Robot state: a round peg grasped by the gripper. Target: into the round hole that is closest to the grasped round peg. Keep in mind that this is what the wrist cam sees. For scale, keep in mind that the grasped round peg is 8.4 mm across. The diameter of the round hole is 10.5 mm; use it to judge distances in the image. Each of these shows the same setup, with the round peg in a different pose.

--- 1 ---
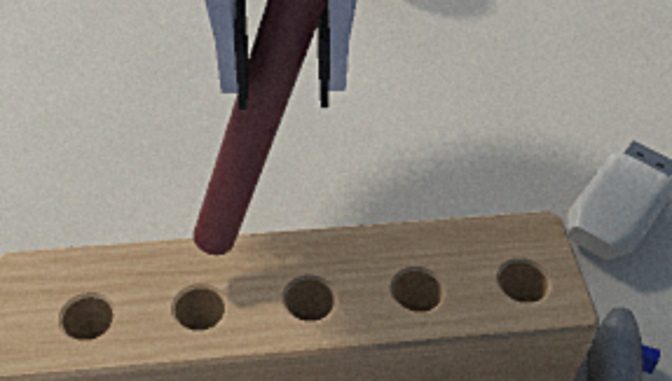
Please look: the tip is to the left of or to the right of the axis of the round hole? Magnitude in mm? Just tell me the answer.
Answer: 4.2 mm right

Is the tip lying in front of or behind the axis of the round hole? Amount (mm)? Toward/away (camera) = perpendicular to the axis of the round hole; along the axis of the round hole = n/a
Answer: 0.9 mm behind
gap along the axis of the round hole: 22.5 mm

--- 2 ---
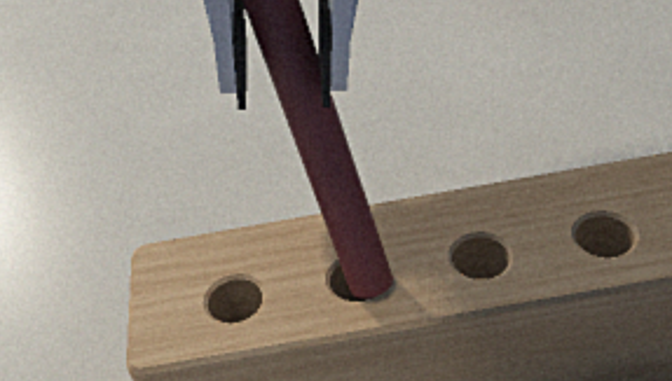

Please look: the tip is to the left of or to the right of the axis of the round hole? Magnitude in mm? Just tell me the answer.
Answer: 2.5 mm right

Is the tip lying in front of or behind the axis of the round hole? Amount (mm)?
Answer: 2.7 mm in front
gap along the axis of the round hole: 1.0 mm

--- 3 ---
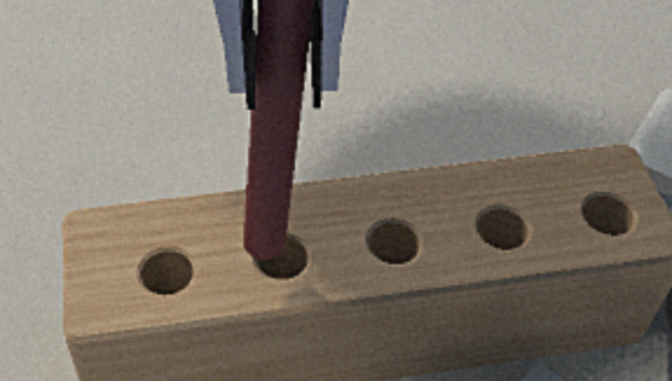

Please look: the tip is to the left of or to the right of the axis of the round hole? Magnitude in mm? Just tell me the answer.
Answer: 3.6 mm left

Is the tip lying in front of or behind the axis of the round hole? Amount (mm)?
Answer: 2.1 mm in front
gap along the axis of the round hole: 7.7 mm

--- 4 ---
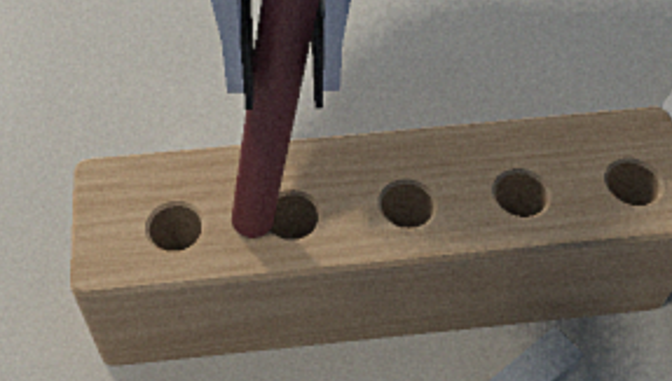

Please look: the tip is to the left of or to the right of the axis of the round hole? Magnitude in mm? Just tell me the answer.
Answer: 8.0 mm left

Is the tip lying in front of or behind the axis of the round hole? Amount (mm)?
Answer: 1.0 mm in front
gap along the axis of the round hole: 0.7 mm

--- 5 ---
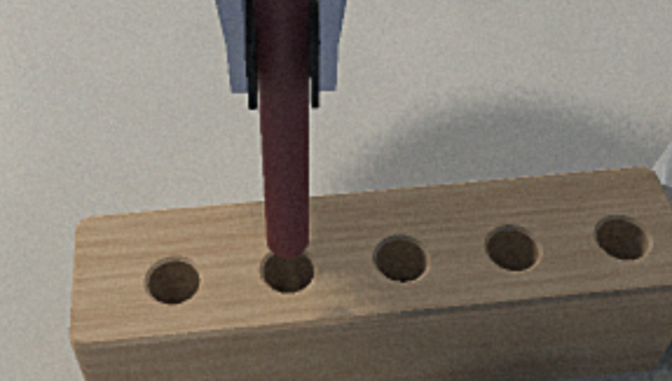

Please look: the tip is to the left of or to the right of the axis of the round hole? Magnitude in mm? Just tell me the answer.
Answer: 0.0 mm

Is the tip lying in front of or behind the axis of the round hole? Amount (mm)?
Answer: 0.0 mm
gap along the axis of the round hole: 10.3 mm

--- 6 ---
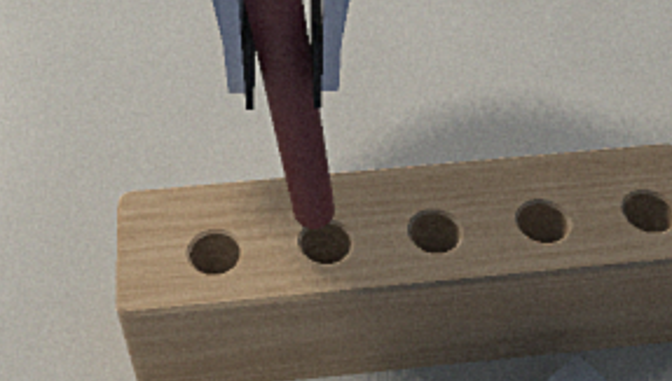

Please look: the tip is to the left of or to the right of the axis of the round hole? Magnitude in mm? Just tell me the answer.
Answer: 2.5 mm left

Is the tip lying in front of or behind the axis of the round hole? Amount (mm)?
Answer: 1.3 mm in front
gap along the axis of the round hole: 12.5 mm

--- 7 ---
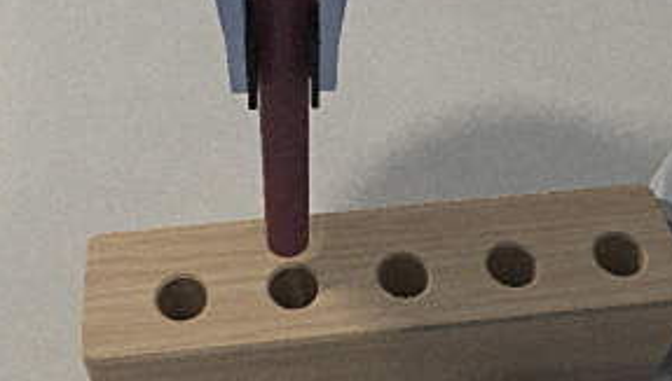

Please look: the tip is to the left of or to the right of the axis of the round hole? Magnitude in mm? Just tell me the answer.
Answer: 1.0 mm left

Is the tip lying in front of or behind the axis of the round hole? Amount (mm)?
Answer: 0.3 mm in front
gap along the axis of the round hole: 17.1 mm
